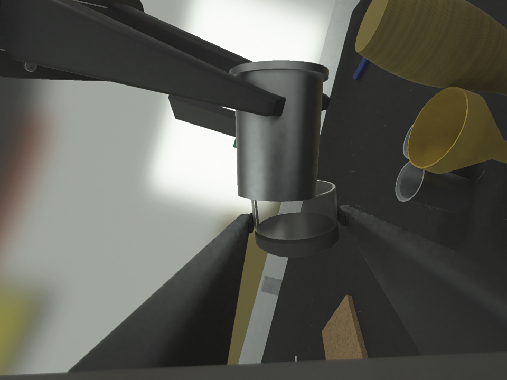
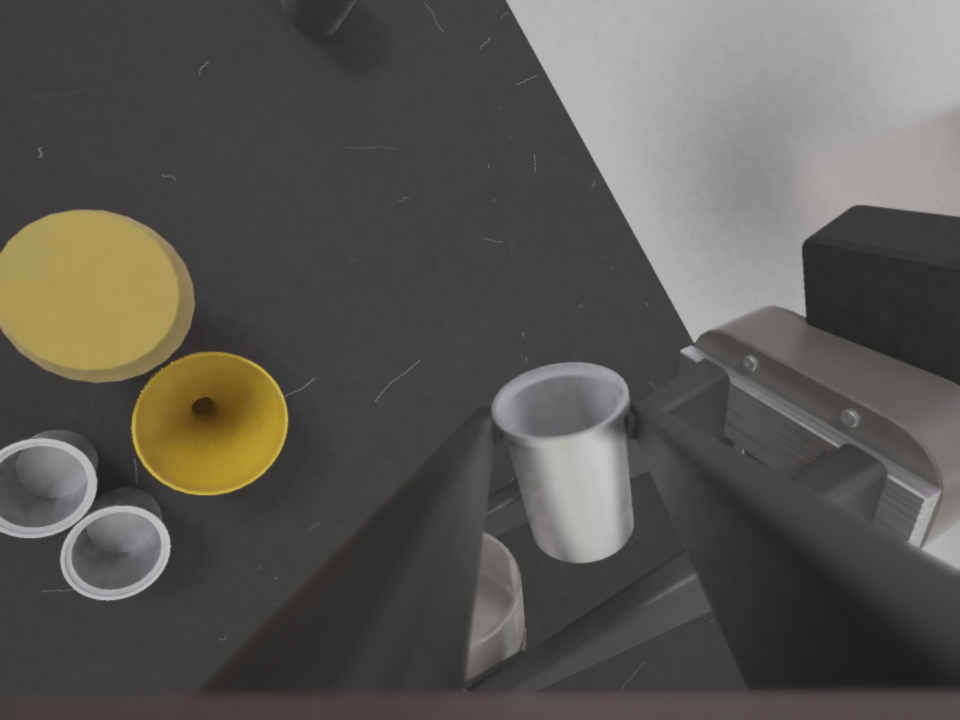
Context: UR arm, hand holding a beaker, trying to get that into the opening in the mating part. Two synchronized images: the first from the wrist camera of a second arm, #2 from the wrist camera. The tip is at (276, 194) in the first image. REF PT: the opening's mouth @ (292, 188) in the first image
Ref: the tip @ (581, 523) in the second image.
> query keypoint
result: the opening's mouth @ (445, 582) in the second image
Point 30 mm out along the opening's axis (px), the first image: (287, 115)
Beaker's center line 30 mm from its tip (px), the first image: (278, 96)
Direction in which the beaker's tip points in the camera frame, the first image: [-0.01, 0.99, 0.14]
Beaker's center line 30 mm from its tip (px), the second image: (563, 423)
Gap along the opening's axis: 6.5 mm
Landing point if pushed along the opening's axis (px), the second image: (582, 541)
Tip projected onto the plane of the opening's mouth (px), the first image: (278, 214)

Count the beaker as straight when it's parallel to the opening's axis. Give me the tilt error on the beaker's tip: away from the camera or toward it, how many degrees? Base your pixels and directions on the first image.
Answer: Toward the camera, 5°

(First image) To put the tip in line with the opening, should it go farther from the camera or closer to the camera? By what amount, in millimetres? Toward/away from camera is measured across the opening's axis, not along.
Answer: Farther, 34.6 mm

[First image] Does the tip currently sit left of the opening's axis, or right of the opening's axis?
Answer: Left

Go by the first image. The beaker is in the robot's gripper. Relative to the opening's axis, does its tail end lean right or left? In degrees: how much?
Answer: Right, 6°

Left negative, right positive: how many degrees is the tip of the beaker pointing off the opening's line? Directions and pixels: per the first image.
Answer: -6°
